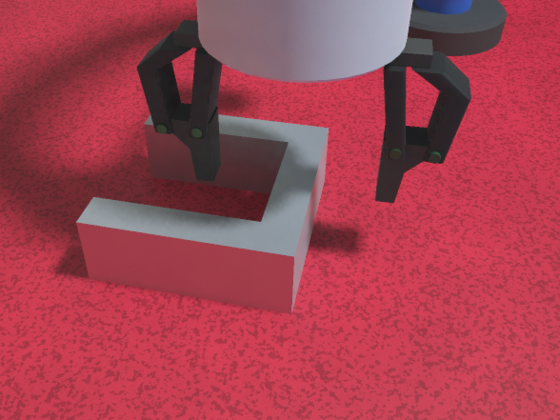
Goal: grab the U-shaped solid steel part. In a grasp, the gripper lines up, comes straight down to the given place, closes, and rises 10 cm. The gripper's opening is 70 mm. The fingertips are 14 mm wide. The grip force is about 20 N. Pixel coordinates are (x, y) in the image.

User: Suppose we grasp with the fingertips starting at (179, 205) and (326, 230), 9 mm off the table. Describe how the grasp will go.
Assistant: It's held firmly, and lifts cleanly.
